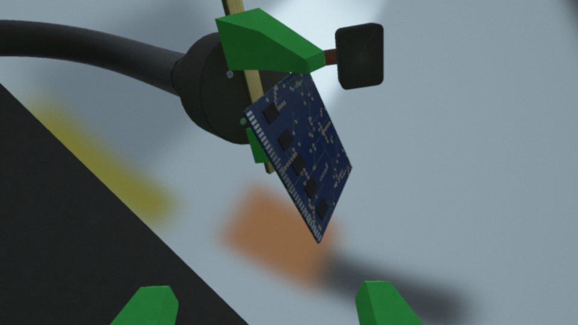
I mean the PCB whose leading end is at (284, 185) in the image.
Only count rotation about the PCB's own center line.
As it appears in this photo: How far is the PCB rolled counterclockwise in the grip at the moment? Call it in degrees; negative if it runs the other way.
19
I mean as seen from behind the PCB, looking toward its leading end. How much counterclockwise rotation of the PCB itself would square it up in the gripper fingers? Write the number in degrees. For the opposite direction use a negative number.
19
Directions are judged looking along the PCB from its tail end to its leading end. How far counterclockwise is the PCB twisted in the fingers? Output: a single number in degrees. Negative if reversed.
-19
